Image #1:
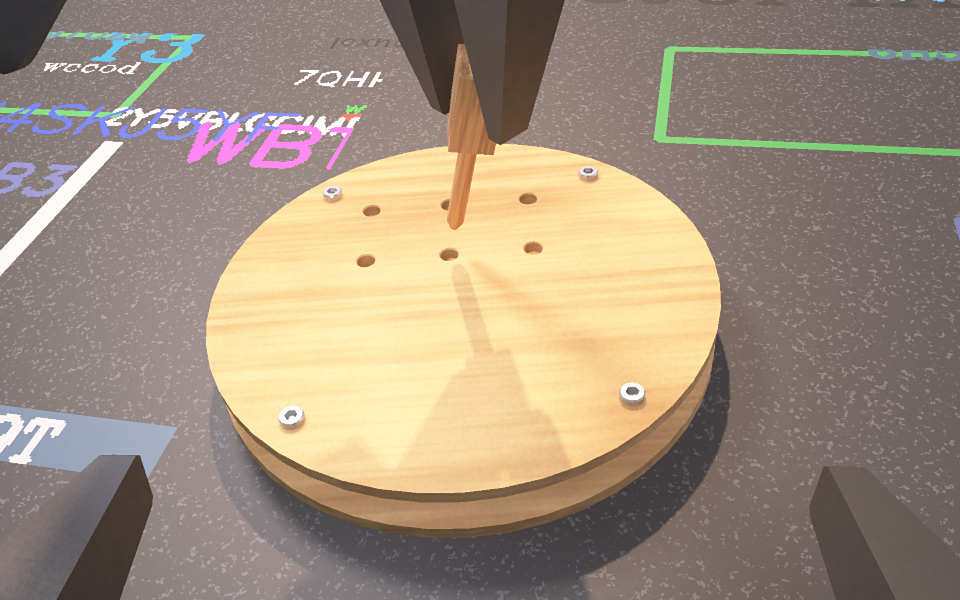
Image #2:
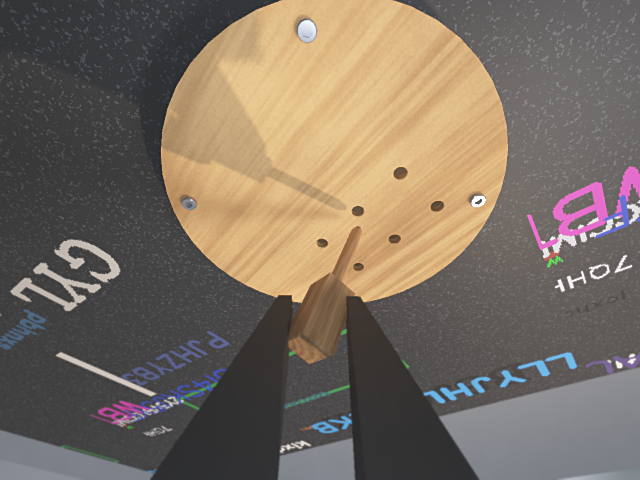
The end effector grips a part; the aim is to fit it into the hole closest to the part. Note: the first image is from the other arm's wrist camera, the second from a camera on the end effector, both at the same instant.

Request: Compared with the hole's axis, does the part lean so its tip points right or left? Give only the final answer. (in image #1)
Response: left
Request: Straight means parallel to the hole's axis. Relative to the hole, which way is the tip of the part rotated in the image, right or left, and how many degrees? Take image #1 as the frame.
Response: Left, 11 degrees
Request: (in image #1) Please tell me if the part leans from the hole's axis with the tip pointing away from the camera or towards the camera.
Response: away
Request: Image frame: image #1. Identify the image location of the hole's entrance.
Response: [449, 254]
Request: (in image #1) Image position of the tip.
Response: [454, 226]
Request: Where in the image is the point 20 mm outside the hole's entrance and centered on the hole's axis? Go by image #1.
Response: [440, 190]
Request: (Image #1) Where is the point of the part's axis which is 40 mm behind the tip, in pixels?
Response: [474, 111]
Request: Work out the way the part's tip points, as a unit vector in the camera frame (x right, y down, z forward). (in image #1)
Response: [-0.14, 0.54, 0.83]
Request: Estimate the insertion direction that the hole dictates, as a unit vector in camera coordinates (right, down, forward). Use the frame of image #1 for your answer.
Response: [0.08, 0.73, 0.68]
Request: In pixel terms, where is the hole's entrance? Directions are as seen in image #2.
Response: [357, 211]
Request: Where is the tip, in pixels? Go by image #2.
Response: [358, 228]
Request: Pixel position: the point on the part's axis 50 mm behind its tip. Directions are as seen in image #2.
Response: [311, 337]
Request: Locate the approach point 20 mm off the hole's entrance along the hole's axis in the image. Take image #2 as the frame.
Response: [362, 244]
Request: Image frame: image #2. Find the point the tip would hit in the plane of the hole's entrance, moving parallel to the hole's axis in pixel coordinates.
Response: [356, 216]
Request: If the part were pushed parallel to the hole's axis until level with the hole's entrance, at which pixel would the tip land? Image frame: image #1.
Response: [457, 249]
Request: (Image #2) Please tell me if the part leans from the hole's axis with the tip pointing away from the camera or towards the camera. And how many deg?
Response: away, 4°
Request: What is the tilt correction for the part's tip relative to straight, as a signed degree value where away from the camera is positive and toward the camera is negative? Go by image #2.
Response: -4°
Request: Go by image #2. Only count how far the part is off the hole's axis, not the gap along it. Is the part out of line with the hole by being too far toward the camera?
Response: No
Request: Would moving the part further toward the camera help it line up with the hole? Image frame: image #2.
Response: Yes
